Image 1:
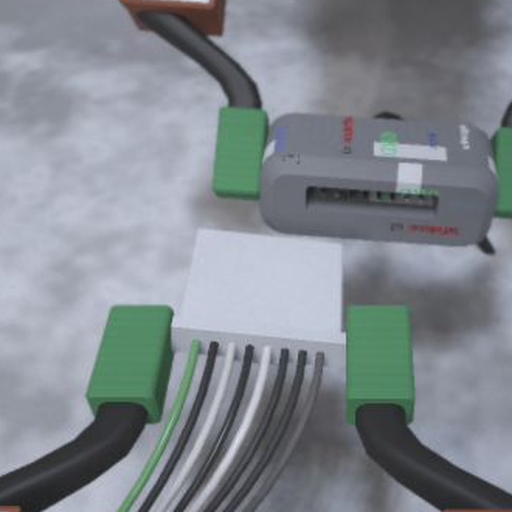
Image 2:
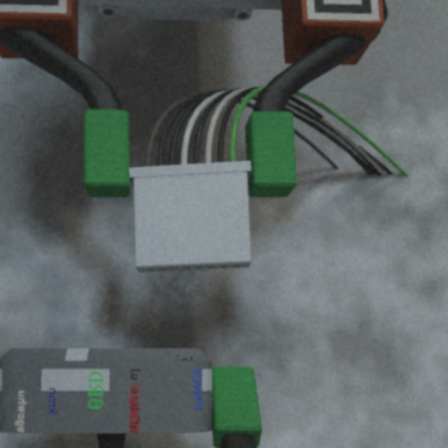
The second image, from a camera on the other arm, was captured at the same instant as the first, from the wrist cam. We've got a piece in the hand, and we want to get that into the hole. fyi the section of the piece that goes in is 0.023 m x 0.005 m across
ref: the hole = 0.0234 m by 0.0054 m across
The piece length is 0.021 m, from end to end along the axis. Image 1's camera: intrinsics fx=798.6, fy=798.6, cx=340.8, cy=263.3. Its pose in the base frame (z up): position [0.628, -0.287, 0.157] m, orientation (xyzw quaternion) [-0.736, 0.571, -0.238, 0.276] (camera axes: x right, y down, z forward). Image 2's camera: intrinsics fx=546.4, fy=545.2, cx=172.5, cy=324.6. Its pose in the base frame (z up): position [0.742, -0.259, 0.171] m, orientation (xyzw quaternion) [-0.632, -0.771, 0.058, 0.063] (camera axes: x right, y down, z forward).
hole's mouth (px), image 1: (371, 202)

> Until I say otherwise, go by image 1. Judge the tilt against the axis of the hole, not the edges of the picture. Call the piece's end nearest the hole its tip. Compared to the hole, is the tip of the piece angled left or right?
Left.
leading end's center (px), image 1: (270, 246)
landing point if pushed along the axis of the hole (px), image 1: (279, 184)
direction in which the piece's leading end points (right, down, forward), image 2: [0.03, 0.99, -0.13]

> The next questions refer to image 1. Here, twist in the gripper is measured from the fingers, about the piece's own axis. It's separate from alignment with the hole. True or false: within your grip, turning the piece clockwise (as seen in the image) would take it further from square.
True
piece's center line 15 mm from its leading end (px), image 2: (190, 196)
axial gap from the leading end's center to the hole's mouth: 16.4 mm
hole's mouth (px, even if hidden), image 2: (112, 349)

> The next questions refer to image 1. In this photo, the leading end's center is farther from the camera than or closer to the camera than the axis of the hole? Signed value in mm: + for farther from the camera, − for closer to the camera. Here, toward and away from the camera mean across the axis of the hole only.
-2.3

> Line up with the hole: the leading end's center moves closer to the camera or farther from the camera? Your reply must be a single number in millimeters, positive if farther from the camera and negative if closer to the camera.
+2.3
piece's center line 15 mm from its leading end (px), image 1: (262, 317)

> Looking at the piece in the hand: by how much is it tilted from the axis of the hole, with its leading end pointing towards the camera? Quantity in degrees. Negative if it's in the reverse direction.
+3

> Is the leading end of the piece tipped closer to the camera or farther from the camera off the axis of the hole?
closer
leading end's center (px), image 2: (193, 267)

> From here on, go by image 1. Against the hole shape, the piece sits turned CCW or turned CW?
CW

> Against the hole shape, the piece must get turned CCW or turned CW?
CCW
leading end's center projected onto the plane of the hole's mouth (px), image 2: (193, 348)
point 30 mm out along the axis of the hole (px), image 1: (369, 327)
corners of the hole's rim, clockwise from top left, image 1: (306, 185), (439, 195), (435, 219), (305, 210)
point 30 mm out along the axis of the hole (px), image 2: (113, 205)

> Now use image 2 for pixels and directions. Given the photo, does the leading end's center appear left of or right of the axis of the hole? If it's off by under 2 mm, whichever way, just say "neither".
right

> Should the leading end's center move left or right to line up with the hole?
left

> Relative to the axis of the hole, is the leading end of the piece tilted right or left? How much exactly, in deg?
1 degree right
